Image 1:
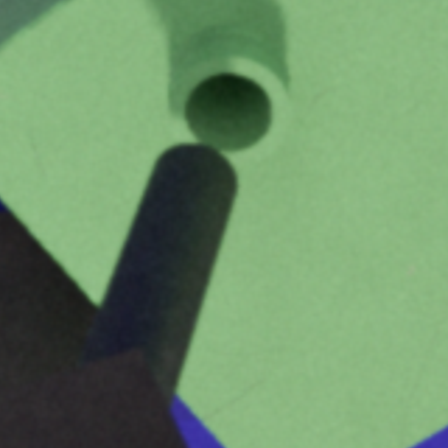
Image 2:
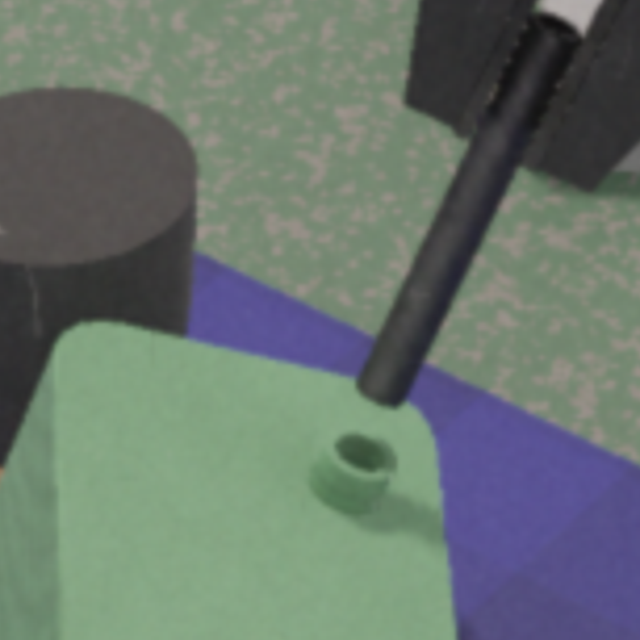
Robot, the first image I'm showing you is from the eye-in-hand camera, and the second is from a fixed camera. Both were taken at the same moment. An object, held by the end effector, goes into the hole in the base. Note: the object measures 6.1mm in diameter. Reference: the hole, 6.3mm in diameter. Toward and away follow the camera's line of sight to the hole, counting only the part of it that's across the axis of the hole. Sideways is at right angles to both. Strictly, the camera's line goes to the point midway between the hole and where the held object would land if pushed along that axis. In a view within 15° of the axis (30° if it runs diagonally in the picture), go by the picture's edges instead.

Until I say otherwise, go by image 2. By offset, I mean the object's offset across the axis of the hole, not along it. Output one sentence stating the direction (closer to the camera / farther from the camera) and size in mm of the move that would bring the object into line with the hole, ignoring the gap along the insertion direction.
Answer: Move it 2.8 mm closer to the camera.
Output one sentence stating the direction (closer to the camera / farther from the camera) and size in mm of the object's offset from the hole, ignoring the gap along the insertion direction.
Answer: The object is 2.8 mm farther from the camera.
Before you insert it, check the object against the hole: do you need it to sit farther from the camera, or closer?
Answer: Closer
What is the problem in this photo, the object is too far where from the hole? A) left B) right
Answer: A
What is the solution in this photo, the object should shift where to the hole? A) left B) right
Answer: B
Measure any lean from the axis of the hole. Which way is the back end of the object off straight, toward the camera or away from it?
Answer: Away from the camera, by 10°.
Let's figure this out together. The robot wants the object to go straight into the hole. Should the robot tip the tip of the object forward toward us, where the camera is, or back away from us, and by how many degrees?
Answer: Back away from us, 10 degrees.
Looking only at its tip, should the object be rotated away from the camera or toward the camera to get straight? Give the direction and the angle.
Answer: Away from the camera, 10°
